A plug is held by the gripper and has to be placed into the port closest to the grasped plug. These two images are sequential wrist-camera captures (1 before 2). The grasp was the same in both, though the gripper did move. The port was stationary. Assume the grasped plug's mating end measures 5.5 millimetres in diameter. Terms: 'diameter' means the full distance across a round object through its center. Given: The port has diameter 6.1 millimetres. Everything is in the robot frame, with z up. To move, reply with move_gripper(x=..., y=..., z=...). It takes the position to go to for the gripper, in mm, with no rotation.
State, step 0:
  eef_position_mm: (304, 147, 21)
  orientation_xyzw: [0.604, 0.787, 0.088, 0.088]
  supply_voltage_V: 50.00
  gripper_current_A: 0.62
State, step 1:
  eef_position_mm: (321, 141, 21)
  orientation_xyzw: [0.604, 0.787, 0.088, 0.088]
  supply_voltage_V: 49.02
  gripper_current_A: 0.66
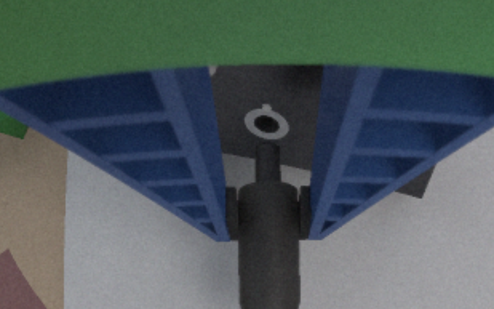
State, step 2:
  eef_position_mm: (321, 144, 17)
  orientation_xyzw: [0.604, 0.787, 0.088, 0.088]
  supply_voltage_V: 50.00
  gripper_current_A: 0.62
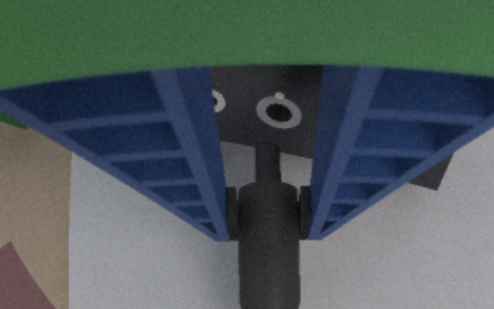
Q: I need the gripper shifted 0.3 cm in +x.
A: move_gripper(x=324, y=144, z=17)
